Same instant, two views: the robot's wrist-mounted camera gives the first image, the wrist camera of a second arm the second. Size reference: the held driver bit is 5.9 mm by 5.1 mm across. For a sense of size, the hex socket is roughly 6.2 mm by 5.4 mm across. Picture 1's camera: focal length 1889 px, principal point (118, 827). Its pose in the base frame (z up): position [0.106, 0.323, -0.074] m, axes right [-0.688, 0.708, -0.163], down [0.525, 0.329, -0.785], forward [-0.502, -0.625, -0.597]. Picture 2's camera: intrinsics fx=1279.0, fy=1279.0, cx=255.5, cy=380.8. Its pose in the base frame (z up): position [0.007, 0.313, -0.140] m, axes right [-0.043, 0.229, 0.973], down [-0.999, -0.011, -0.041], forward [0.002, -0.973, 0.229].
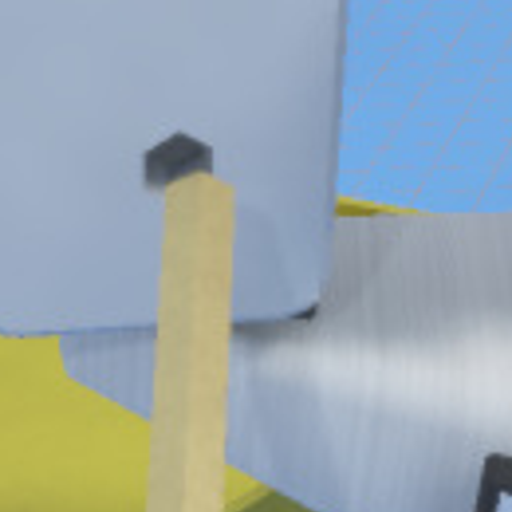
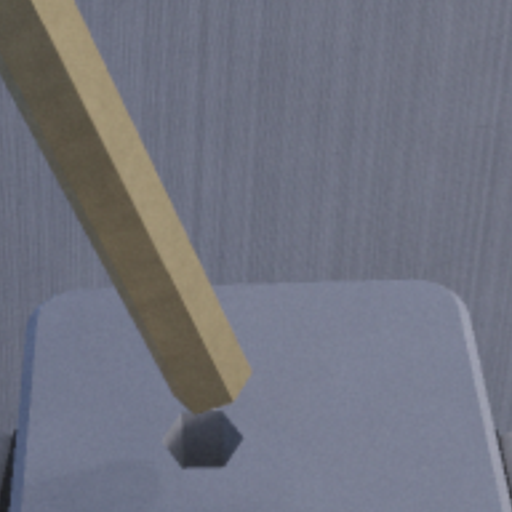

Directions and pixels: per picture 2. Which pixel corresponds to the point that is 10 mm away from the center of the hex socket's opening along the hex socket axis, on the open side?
(199, 349)
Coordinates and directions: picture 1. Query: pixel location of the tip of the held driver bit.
(200, 196)
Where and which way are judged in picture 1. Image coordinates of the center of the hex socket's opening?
(178, 169)
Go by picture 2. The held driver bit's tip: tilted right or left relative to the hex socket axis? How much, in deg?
Right, 20°
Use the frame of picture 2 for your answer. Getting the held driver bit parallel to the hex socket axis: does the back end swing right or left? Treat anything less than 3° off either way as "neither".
Right
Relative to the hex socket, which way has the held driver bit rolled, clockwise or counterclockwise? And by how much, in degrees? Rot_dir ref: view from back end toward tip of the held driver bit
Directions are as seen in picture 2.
Counterclockwise, 1°
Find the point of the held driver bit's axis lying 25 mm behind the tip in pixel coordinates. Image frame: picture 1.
(186, 472)
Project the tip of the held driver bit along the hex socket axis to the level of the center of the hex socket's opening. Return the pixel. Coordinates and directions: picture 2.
(216, 446)
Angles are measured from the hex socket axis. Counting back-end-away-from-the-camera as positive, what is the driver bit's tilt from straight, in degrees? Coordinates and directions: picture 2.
10 degrees
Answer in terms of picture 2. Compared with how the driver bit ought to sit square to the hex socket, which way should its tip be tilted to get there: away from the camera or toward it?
Away from the camera
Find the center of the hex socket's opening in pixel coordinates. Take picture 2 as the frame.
(202, 439)
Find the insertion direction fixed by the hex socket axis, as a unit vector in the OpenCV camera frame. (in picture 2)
[-0.01, 0.65, 0.76]
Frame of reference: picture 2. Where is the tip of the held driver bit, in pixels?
(214, 388)
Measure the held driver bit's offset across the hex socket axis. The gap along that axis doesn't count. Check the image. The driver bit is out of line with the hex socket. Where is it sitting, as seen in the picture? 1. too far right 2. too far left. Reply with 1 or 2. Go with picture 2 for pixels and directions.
1
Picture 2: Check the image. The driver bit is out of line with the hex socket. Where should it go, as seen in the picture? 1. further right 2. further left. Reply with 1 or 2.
2
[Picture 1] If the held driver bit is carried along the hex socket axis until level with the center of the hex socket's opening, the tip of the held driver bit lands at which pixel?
(188, 156)
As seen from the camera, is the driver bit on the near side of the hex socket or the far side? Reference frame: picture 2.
near
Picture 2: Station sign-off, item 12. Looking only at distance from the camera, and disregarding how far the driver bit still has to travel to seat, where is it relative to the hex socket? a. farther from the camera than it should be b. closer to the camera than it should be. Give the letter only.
b
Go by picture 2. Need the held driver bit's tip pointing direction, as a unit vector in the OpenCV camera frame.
[0.34, 0.71, 0.61]
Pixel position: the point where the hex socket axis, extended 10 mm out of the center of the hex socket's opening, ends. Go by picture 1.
(195, 230)
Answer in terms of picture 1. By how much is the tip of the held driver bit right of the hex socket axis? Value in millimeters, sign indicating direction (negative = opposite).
+1.0
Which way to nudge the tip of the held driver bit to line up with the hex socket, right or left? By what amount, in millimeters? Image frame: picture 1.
Left, 1.0 mm
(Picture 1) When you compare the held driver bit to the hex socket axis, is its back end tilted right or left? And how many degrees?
Left, 14°
